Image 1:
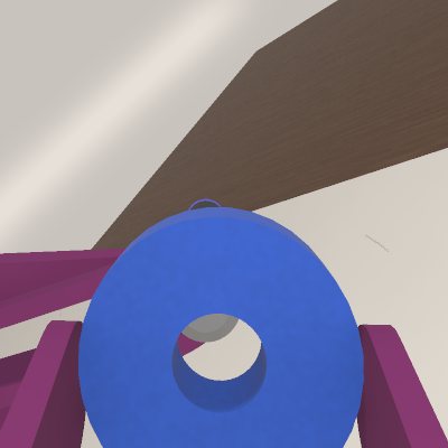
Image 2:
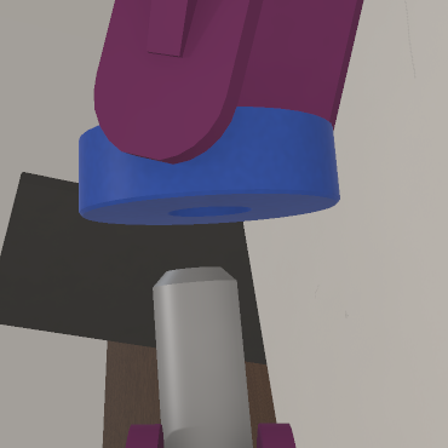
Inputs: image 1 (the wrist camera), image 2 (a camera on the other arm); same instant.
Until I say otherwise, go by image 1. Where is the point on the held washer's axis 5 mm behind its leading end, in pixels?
(219, 354)
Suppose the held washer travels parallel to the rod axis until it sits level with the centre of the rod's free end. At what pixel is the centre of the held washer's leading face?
(218, 322)
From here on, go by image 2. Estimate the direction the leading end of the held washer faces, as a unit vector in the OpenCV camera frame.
[0.05, 0.96, -0.27]
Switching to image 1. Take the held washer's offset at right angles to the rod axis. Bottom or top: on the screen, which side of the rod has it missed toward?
bottom
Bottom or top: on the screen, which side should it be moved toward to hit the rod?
top
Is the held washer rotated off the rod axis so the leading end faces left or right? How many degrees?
right, 1 degree
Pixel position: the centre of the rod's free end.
(205, 306)
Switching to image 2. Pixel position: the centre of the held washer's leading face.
(209, 211)
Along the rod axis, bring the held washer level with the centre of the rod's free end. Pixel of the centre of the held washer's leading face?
(214, 268)
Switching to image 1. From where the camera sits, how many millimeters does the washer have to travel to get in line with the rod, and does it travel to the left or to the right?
1.3 mm, to the left
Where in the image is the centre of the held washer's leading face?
(219, 336)
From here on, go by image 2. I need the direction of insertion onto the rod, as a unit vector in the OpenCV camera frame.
[0.08, 0.95, -0.30]
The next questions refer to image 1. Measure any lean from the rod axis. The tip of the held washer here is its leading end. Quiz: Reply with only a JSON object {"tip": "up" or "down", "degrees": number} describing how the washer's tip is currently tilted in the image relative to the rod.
{"tip": "up", "degrees": 3}
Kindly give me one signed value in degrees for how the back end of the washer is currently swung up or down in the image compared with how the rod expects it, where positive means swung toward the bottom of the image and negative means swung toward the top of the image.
+3°
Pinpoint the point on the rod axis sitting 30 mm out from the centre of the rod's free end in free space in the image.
(204, 426)
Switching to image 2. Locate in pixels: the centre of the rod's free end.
(193, 269)
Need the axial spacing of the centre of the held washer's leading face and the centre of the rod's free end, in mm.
5.2 mm
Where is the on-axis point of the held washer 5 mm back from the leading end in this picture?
(206, 158)
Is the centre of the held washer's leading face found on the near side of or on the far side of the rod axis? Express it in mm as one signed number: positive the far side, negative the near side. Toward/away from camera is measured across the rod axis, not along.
0.6
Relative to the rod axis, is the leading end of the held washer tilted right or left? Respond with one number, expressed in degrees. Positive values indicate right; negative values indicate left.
-2
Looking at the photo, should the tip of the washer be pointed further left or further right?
It should be pointed further right.
